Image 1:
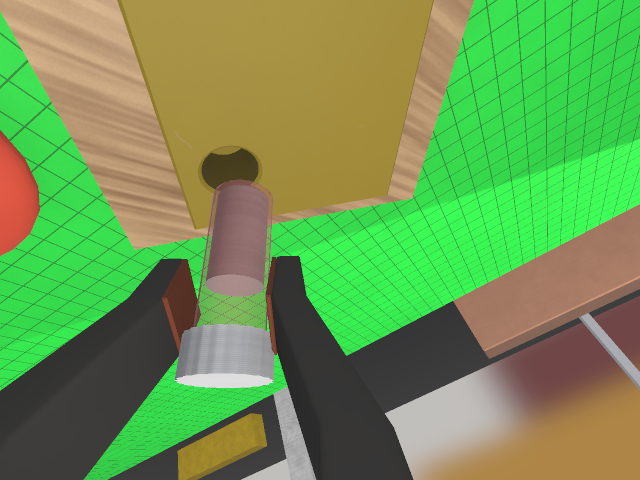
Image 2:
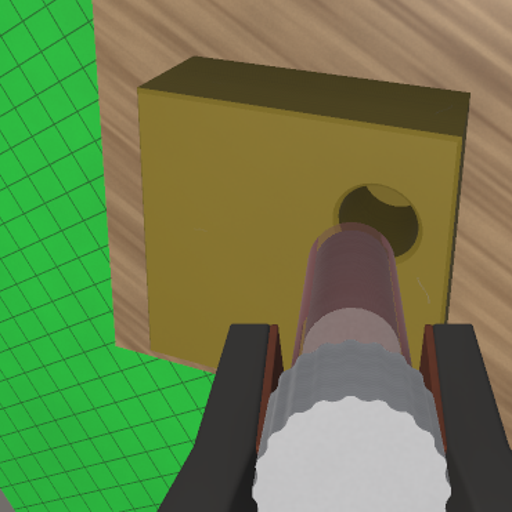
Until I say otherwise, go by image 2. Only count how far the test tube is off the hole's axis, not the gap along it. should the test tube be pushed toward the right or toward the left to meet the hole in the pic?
toward the right
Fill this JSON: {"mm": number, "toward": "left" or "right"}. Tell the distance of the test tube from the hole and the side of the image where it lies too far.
{"mm": 2.2, "toward": "left"}
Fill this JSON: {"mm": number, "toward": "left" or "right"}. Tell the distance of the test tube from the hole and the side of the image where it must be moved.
{"mm": 2.2, "toward": "right"}
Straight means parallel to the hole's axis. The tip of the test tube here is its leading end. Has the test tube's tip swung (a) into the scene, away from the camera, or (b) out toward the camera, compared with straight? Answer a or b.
a
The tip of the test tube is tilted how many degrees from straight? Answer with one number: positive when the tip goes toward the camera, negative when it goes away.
-15°
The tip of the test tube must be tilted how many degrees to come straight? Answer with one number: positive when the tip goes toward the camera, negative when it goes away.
+15°
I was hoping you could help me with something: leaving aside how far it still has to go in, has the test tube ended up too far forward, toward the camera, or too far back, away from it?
back
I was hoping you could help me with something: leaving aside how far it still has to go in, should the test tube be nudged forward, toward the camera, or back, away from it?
forward
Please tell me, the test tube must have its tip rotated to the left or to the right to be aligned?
To the right.
